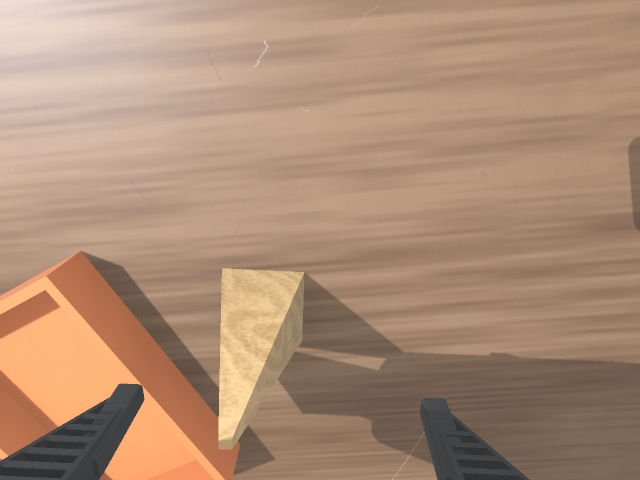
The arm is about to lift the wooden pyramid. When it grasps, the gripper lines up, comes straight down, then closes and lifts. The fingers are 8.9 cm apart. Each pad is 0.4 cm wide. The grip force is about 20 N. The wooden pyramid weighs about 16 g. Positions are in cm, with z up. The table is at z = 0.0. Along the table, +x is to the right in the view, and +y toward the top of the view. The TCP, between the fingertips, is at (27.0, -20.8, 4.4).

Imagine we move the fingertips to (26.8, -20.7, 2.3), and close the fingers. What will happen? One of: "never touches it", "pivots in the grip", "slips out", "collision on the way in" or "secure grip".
secure grip

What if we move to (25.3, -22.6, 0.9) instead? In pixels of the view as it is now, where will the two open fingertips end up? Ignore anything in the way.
(144, 365) and (357, 375)

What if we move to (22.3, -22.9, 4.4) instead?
(19, 437) and (277, 449)

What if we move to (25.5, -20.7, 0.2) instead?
(149, 317) and (362, 327)
